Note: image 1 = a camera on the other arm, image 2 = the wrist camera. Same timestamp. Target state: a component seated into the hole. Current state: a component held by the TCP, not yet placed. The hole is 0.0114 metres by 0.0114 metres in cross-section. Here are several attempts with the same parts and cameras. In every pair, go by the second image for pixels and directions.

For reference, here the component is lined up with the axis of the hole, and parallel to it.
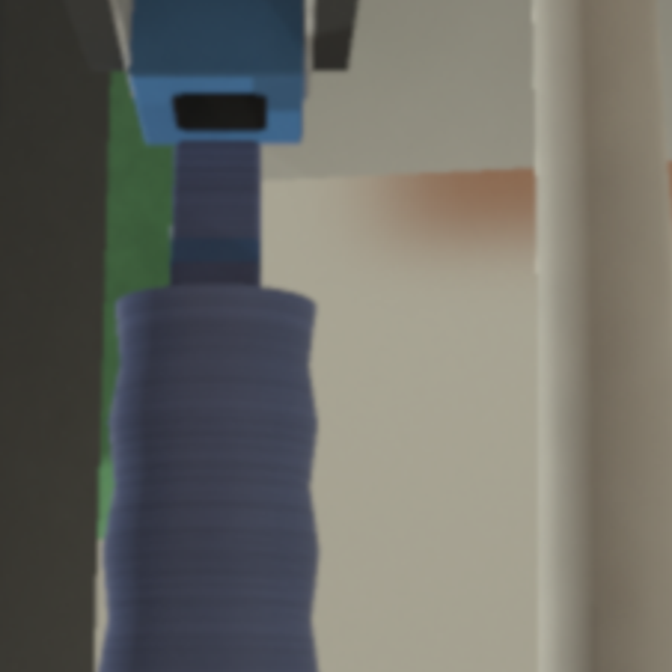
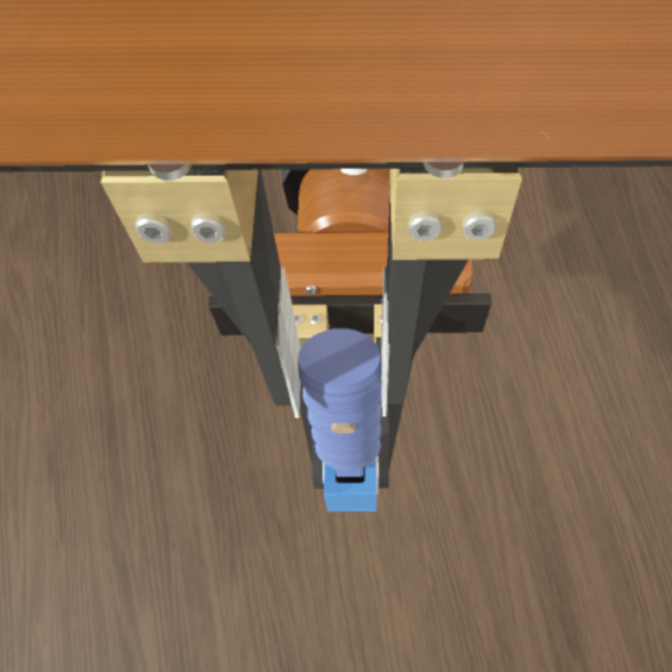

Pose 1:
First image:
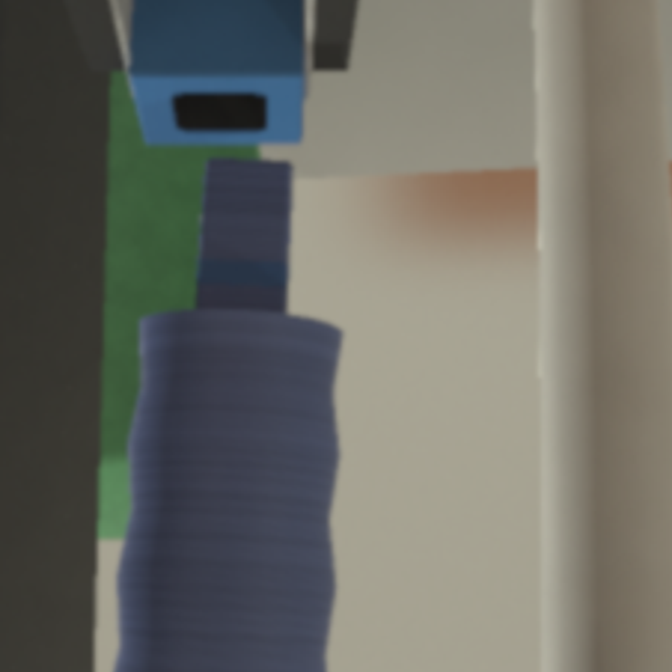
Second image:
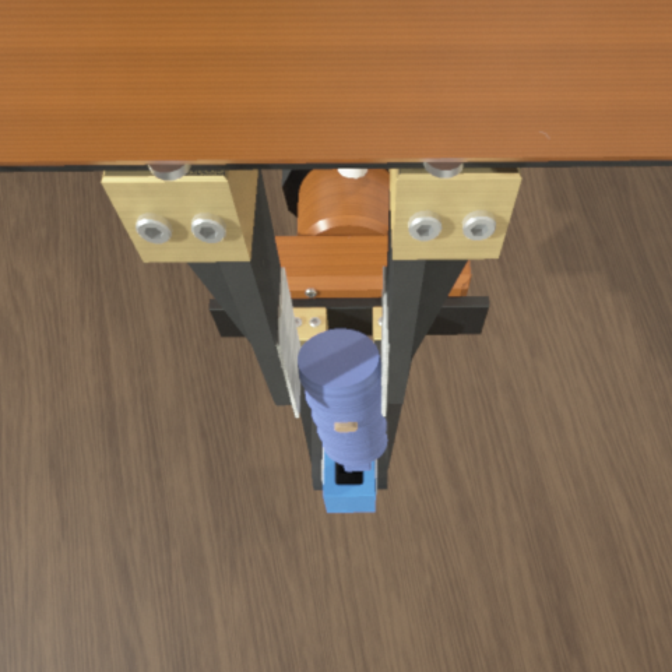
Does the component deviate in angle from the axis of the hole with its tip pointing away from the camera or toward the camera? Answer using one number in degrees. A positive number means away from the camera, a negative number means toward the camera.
1

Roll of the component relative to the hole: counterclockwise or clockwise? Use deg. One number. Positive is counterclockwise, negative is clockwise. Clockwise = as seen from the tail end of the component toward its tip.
0

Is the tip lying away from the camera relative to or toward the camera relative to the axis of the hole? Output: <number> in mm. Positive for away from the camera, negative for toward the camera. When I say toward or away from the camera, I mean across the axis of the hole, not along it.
1.7

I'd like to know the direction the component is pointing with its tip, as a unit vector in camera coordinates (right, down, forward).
[0.04, 0.37, 0.93]

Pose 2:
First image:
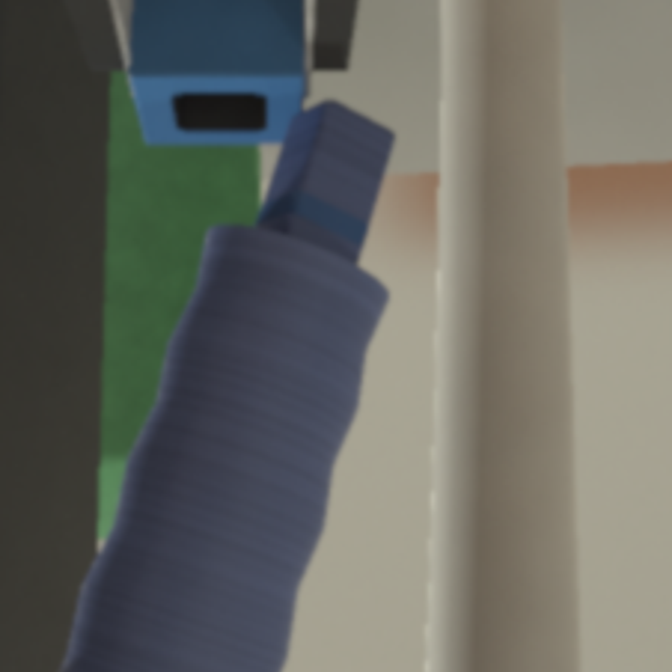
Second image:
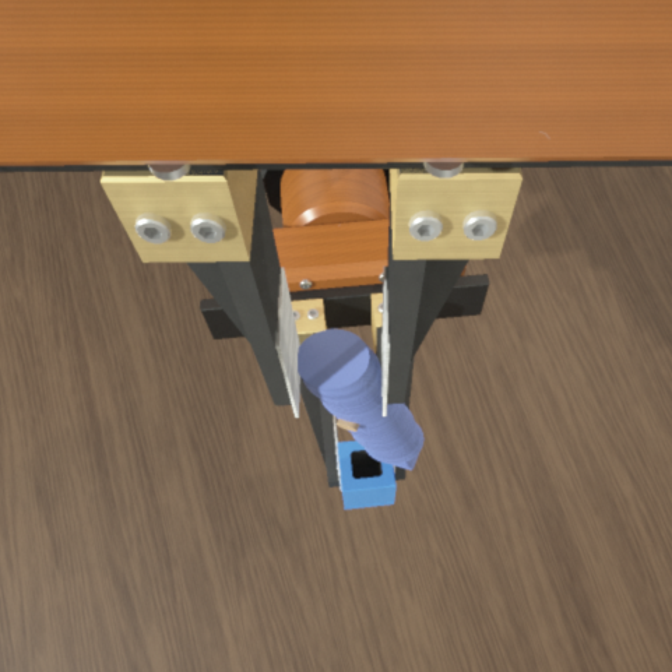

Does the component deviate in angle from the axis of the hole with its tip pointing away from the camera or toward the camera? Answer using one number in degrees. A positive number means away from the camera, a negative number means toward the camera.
3

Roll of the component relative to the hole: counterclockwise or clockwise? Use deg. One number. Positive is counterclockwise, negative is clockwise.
-29

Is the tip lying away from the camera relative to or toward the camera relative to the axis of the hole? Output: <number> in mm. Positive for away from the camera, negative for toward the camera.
3.6

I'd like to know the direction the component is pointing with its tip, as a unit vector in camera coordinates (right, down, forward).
[0.29, 0.35, 0.89]

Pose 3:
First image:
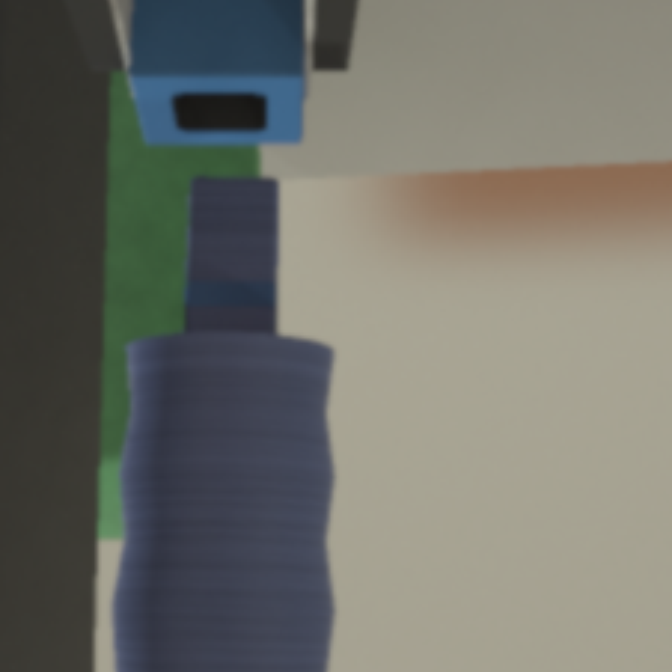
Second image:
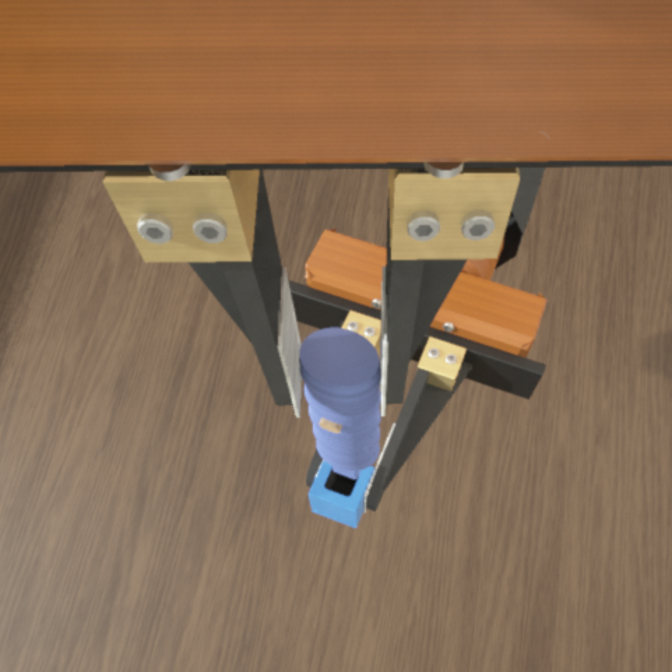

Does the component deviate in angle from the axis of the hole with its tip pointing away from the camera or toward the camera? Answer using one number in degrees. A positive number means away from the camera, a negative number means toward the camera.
1

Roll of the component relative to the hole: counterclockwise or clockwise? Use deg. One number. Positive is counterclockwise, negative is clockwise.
-1

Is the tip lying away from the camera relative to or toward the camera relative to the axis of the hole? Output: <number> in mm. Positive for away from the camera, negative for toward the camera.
2.0

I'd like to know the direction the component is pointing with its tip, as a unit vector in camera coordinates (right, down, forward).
[0.00, 0.40, 0.92]

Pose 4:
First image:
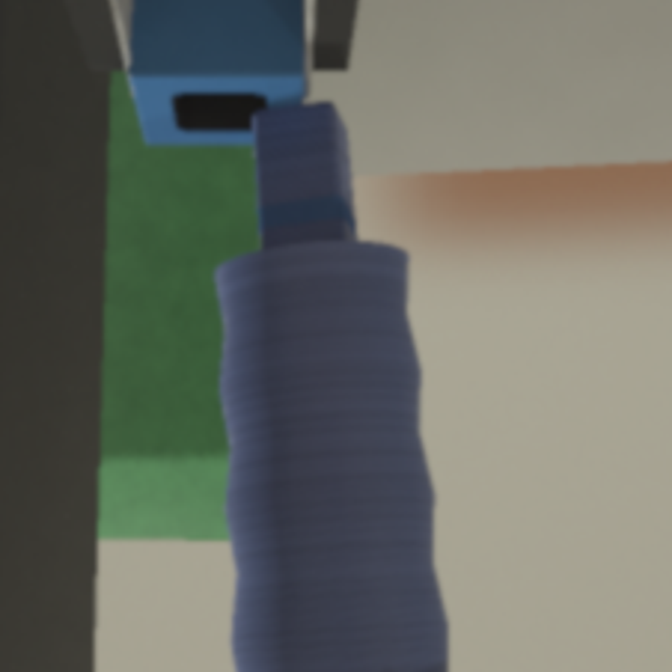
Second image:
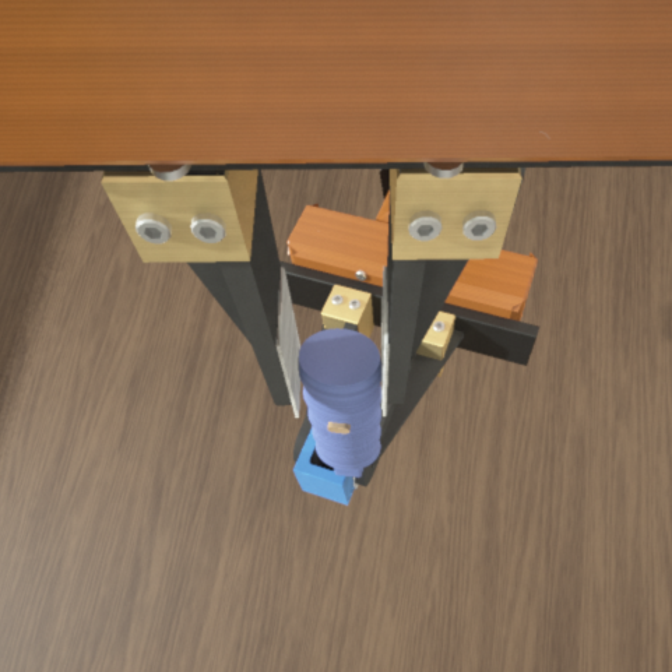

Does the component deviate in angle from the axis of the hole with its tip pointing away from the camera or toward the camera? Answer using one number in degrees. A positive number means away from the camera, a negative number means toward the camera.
2

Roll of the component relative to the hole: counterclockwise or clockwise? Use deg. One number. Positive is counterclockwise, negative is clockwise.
14

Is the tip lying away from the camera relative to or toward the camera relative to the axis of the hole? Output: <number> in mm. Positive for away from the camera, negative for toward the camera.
-6.6

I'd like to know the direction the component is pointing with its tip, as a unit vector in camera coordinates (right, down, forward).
[0.00, 0.40, 0.92]
